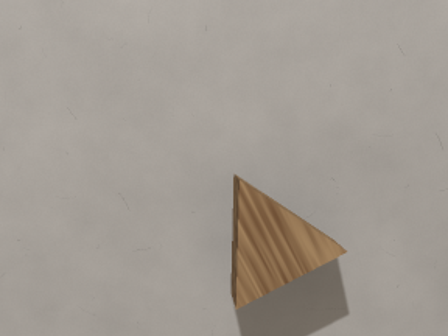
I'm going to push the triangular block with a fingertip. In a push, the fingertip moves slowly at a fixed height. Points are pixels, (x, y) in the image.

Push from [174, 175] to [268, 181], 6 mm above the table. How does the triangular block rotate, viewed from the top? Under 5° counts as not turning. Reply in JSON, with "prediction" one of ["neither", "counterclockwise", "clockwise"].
{"prediction": "clockwise"}

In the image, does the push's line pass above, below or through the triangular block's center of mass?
Above it
